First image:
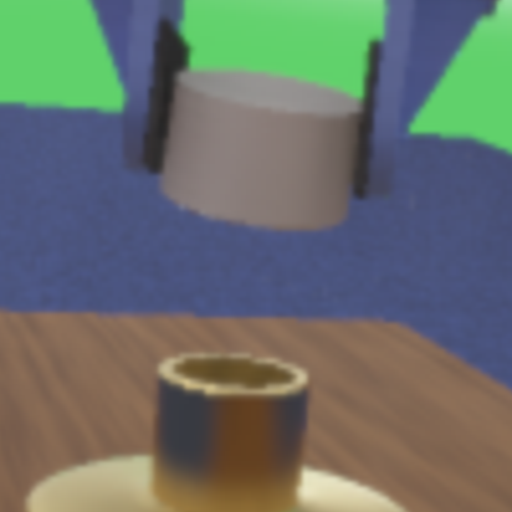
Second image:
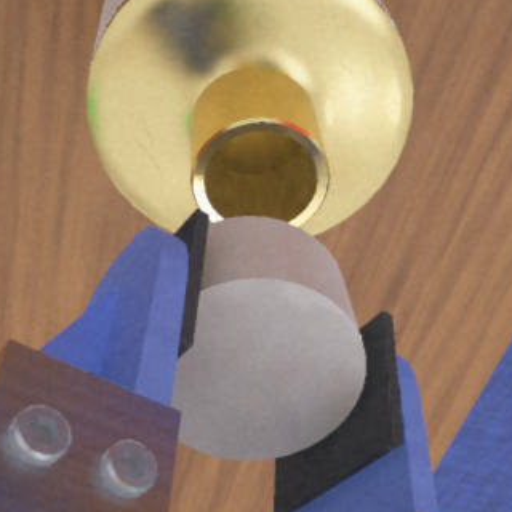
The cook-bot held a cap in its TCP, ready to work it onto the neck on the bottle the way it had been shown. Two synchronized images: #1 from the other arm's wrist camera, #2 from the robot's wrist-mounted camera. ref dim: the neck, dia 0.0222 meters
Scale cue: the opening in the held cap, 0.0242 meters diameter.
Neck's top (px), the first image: (234, 371)
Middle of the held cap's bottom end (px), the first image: (253, 201)
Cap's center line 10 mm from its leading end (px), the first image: (264, 135)
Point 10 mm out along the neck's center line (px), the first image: (240, 304)
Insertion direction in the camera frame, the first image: [-0.08, 0.98, 0.16]
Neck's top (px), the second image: (261, 182)
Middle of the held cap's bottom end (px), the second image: (247, 304)
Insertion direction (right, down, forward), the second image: [-0.09, -0.64, 0.76]
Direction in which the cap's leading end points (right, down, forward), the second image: [-0.10, -0.52, 0.85]
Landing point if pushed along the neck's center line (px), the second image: (239, 207)
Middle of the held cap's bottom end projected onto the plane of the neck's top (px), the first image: (239, 363)
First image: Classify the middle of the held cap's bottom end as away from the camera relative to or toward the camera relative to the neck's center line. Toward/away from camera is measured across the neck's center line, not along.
Away
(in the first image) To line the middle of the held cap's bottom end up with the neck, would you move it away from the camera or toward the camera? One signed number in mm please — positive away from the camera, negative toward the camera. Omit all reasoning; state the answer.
-5.7
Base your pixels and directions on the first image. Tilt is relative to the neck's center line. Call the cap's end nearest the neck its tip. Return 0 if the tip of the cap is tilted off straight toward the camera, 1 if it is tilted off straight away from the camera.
1
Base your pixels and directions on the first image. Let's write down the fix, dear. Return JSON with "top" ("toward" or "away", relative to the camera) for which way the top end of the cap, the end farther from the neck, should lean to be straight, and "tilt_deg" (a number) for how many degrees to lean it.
{"top": "away", "tilt_deg": 7}
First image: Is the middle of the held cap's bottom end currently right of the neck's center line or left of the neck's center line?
Right
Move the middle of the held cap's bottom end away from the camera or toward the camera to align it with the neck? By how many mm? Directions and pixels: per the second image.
4.3 mm toward
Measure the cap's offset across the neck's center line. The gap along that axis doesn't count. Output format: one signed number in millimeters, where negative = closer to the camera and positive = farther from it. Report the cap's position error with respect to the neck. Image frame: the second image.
4.3
